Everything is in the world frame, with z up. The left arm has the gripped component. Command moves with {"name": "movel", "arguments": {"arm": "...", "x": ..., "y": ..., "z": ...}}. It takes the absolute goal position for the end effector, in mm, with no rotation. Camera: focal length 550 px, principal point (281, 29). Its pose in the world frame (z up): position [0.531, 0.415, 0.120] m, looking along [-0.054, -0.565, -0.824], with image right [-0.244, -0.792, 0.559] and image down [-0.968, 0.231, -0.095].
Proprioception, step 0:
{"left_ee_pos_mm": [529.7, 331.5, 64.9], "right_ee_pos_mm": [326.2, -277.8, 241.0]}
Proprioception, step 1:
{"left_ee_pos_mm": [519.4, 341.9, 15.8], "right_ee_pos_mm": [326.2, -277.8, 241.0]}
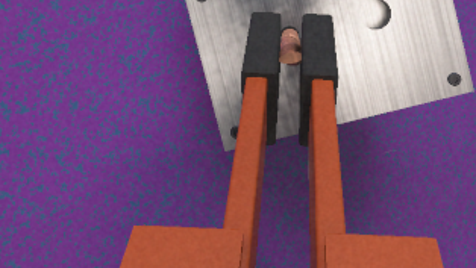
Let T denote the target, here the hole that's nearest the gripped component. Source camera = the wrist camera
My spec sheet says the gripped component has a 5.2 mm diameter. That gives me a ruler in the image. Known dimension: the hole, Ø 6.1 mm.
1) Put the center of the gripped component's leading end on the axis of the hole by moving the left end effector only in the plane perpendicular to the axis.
{"name": "movel", "arguments": {"arm": "left", "x": 519.4, "y": 342.0, "z": 15.7}}
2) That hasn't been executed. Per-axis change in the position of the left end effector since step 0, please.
[-10.3, 10.4, -49.1]
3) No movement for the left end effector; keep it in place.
{"name": "movel", "arguments": {"arm": "left", "x": 519.4, "y": 341.9, "z": 15.8}}
